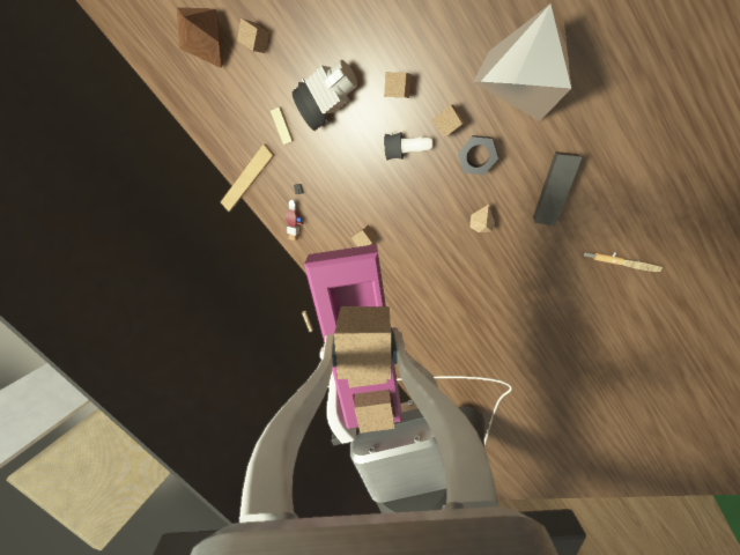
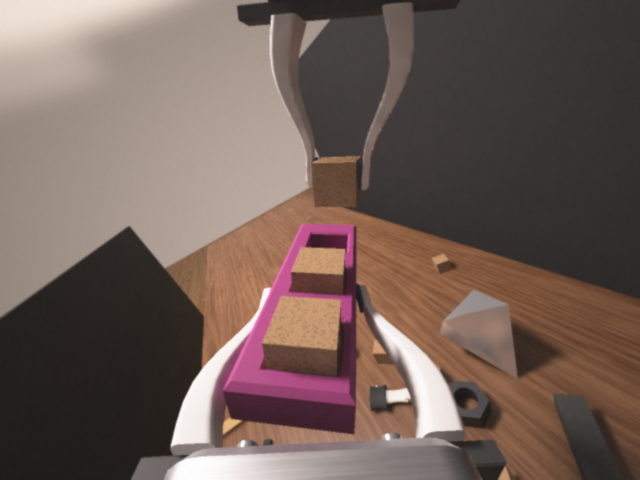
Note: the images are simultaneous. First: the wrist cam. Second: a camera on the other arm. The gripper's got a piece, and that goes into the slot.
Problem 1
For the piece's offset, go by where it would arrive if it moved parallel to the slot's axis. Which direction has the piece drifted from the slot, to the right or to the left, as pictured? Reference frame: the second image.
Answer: It has drifted to the right.
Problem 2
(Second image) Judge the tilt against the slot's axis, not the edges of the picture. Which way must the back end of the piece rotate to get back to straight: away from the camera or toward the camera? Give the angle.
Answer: Toward the camera, 2.9°
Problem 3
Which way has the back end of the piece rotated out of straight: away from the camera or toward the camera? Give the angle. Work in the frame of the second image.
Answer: Away from the camera, 2.9°
